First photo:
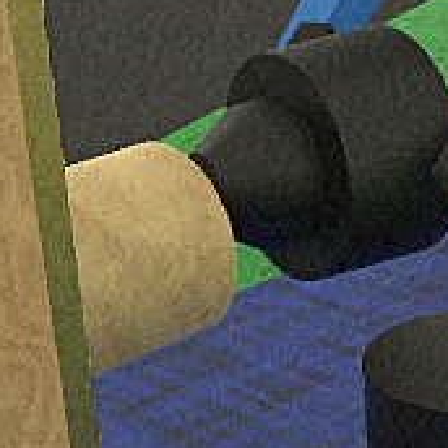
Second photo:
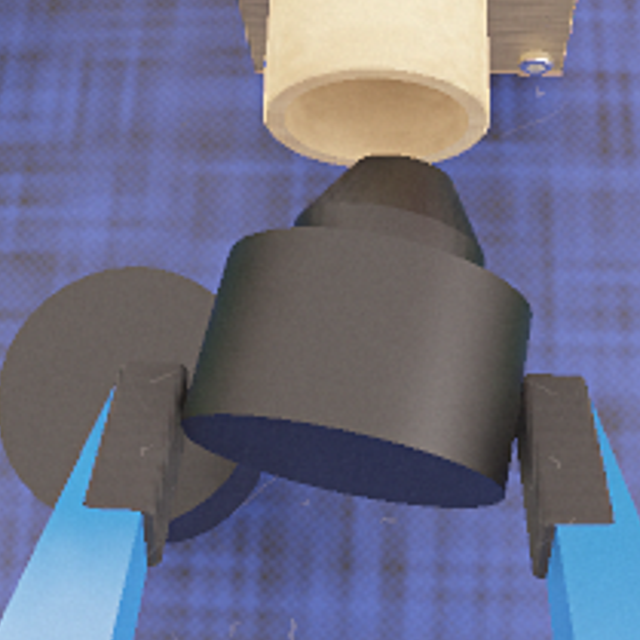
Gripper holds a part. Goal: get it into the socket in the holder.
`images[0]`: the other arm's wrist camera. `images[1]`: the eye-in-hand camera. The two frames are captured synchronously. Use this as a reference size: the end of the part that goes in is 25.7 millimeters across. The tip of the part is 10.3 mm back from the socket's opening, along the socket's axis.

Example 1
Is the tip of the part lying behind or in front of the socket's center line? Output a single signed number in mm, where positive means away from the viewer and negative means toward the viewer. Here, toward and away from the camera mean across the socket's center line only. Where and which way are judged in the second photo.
-4.1
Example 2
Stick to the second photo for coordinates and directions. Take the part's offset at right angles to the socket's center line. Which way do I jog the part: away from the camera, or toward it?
away
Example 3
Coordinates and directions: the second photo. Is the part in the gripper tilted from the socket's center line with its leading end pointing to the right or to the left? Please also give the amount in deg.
right, 10.3 degrees
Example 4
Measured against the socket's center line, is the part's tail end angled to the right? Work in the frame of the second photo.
no
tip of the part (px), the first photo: (203, 192)
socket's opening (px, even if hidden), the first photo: (173, 236)
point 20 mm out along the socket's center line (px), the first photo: (261, 204)
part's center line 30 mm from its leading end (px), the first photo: (346, 153)
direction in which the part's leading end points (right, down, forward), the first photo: [-0.85, 0.32, -0.43]
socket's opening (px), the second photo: (376, 122)
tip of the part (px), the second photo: (403, 177)
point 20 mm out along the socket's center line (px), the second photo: (373, 255)
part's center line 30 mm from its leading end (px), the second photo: (357, 390)
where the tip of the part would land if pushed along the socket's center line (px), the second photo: (404, 109)
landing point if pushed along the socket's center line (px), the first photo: (156, 209)
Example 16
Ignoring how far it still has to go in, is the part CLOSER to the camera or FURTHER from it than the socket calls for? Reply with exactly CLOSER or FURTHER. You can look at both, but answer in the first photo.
FURTHER
